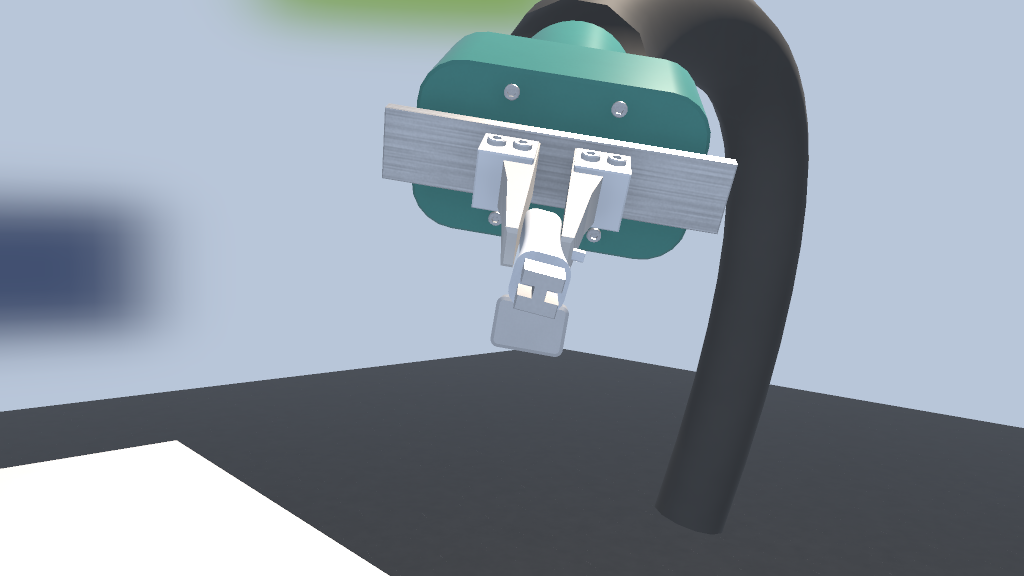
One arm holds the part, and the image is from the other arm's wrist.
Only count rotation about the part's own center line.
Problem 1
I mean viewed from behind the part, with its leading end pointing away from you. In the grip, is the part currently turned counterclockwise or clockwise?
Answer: Counterclockwise

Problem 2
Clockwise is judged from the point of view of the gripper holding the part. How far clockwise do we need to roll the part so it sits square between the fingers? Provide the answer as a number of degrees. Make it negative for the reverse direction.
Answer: +6

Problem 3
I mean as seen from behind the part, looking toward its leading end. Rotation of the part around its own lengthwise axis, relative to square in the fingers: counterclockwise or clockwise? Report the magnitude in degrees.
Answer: Counterclockwise, 6°

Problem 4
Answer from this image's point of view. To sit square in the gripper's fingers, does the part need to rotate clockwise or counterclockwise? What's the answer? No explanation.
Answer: Counterclockwise
